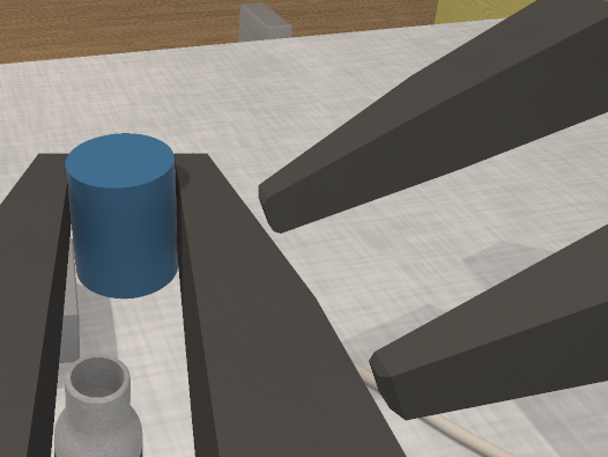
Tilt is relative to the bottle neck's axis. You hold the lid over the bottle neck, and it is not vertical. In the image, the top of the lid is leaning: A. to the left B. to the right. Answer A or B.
A
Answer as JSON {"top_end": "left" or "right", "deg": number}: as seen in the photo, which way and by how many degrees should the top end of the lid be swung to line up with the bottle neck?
{"top_end": "right", "deg": 3}
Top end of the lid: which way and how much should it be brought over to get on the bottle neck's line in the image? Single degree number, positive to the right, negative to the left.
3°
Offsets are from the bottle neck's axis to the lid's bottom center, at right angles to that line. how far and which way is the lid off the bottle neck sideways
6.1 mm right
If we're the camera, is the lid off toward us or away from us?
toward us
